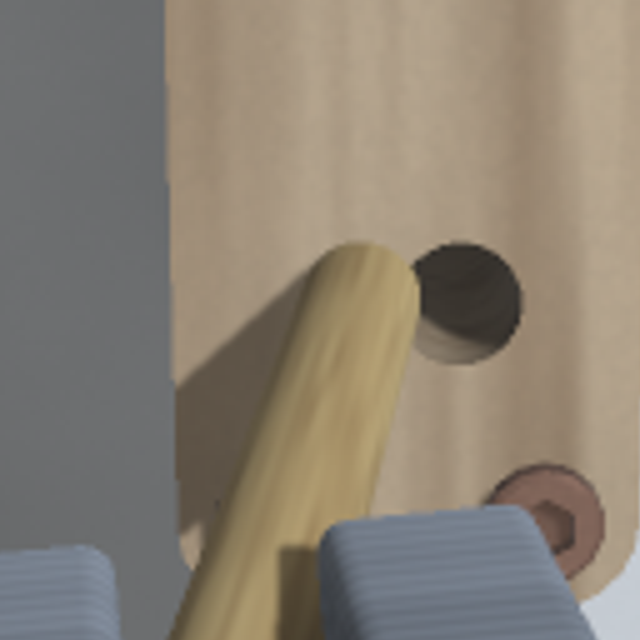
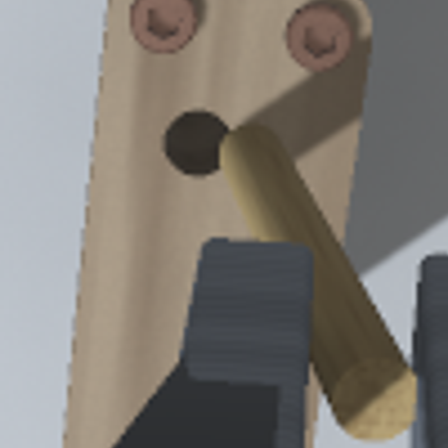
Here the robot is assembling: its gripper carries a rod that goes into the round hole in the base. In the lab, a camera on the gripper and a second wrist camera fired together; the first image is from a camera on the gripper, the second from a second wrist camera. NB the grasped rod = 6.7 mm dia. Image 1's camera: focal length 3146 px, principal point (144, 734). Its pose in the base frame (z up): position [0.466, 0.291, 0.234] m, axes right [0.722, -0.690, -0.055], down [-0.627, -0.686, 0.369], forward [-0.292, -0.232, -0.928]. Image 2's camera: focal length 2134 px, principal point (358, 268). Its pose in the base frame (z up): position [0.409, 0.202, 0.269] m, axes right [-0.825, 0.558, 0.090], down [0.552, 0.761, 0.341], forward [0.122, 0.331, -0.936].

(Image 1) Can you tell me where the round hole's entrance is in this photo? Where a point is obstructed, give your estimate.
(459, 304)

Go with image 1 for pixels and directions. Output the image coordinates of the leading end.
(361, 300)

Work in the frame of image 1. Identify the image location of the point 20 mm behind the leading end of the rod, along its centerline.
(327, 407)

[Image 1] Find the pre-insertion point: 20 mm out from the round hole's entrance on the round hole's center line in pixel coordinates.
(474, 401)

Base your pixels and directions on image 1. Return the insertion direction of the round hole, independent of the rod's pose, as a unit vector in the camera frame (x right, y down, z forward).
[0.05, -0.37, 0.93]

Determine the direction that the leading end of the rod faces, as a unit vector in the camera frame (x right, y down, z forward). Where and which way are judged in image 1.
[0.15, -0.39, 0.91]

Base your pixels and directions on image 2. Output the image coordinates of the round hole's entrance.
(198, 143)

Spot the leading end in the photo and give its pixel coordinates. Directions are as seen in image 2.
(251, 155)

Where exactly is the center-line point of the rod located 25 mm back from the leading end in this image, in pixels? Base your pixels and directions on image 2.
(289, 230)

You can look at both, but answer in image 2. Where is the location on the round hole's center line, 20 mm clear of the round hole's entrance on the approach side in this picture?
(202, 205)

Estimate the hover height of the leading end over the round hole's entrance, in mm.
0.5 mm

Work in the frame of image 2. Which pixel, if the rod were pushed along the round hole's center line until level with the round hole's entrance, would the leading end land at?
(251, 153)

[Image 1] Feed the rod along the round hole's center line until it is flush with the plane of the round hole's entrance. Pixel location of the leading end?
(361, 298)

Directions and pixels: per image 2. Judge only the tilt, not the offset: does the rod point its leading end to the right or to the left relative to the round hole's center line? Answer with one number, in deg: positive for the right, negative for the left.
-5.6

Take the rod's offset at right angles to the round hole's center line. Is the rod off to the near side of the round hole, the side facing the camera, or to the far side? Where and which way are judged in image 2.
far

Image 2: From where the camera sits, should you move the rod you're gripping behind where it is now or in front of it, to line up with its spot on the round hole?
In front

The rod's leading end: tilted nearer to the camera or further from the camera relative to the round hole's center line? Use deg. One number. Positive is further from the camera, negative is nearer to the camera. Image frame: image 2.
0.4
